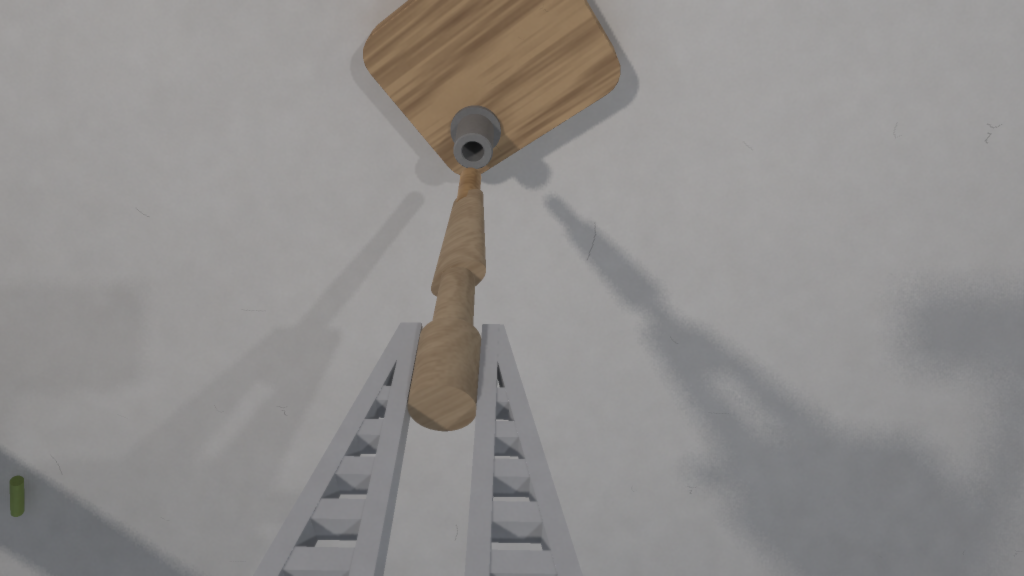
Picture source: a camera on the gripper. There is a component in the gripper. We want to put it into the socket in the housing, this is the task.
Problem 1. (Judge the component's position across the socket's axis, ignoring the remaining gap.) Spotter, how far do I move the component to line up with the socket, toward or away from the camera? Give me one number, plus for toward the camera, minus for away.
+2.7 mm
